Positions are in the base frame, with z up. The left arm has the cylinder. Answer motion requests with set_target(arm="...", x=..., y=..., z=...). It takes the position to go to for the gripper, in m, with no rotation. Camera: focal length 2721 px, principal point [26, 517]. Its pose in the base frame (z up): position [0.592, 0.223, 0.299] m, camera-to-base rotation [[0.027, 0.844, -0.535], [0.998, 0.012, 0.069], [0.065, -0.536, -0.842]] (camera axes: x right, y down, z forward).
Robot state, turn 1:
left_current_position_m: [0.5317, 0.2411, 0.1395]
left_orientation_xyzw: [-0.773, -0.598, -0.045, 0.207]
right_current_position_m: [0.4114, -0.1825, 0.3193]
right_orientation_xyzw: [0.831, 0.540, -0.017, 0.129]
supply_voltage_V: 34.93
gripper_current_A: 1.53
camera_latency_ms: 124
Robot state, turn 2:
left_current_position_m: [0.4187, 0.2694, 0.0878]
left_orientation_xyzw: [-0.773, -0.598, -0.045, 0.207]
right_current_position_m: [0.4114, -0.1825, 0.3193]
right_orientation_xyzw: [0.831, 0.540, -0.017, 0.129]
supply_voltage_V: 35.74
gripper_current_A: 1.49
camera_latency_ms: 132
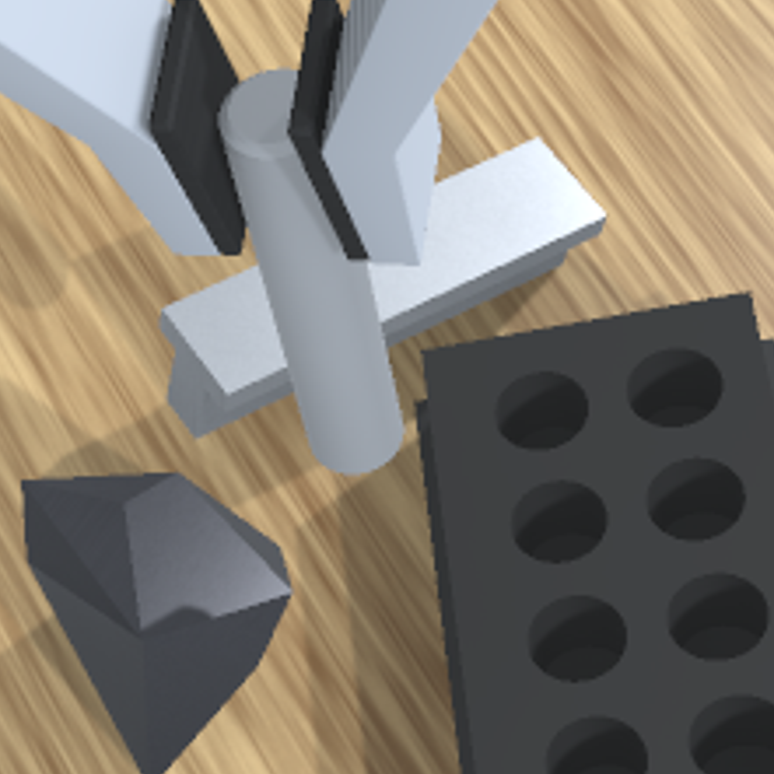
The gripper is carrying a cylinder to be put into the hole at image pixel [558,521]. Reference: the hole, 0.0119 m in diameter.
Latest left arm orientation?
[-0.773, -0.598, -0.045, 0.207]
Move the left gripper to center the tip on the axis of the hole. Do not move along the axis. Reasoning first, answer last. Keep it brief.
Now at [0.4187, 0.2694, 0.0878]
Move by [-0.0053, 0.0187, 0.0065]
x: 0.4187 - 0.0053 = 0.4134
y: 0.2694 + 0.0187 = 0.2881
z: 0.0878 + 0.0065 = 0.0943
Answer: set_target(arm="left", x=0.4134, y=0.2881, z=0.0943)
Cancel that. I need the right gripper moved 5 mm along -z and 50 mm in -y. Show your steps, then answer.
Now at [0.4114, -0.1825, 0.3193]
Move by [0.0000, -0.0500, -0.0050]
x: 0.4114 + 0.0000 = 0.4114
y: -0.1825 - 0.0500 = -0.2325
z: 0.3193 - 0.0050 = 0.3143
Answer: set_target(arm="right", x=0.4114, y=-0.2325, z=0.3143)
